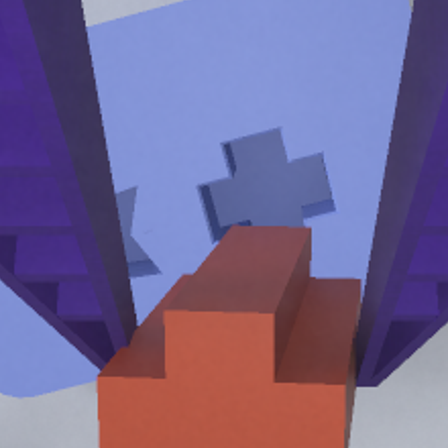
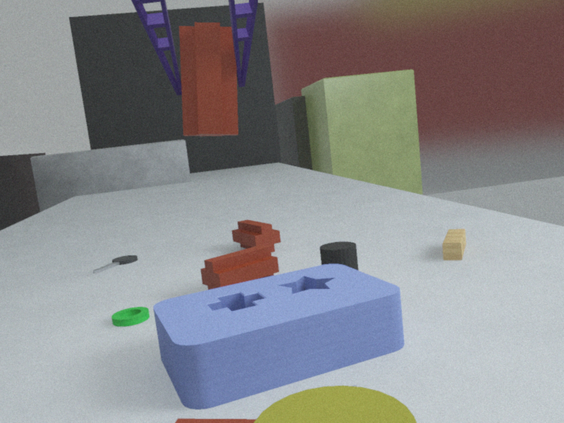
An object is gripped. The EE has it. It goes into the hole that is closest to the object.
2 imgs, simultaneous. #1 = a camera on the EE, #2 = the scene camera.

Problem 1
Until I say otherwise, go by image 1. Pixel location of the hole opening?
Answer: (268, 199)
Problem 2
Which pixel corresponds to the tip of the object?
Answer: (271, 314)
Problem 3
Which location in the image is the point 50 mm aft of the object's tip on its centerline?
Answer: (220, 430)
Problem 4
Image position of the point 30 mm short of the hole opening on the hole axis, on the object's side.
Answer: (266, 218)
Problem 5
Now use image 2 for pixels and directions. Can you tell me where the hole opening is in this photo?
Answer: (236, 300)
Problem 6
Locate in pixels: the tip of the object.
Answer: (211, 135)
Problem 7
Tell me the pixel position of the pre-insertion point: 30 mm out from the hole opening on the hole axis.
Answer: (228, 242)
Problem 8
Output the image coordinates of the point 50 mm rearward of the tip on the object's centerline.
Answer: (207, 30)
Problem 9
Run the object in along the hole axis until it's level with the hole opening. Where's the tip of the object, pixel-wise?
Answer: (232, 297)
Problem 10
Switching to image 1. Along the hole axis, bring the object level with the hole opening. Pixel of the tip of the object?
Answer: (275, 229)
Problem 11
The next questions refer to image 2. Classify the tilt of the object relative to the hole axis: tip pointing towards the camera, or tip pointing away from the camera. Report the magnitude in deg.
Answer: towards, 2°
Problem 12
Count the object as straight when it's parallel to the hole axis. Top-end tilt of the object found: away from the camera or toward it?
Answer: The top end is tilted 2° away from the camera.
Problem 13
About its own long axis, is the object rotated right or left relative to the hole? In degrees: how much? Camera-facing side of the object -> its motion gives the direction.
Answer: left, 15°
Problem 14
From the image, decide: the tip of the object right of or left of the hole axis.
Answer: left
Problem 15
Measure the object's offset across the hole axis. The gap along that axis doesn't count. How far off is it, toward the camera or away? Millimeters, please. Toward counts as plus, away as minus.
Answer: -6.6 mm
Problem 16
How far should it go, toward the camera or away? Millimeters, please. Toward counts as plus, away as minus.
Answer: +6.6 mm
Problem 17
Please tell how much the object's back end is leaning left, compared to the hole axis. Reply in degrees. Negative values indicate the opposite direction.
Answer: -6
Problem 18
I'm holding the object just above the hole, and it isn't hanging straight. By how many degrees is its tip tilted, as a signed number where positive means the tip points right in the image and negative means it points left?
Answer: -6°
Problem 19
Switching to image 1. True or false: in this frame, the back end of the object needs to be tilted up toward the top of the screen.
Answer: True
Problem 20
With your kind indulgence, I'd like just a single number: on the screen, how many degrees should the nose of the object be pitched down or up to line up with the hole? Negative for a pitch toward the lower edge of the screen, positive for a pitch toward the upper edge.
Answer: -2°
